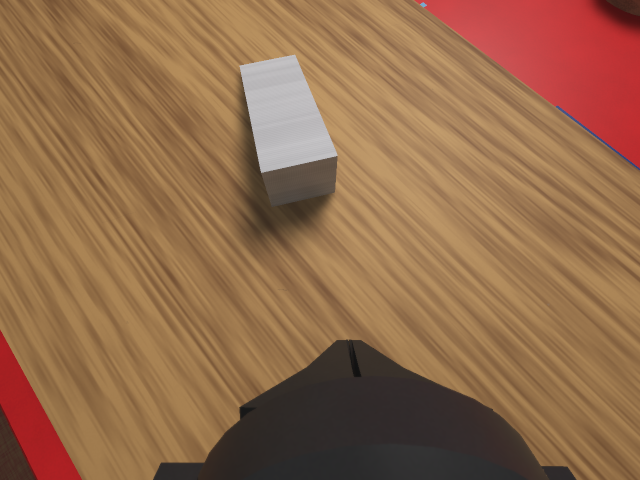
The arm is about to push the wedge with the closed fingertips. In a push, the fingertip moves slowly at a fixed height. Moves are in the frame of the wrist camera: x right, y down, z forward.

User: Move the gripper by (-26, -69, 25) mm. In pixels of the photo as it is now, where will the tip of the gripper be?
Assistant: (287, 179)

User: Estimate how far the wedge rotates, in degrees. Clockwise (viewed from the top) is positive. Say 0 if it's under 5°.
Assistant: 0
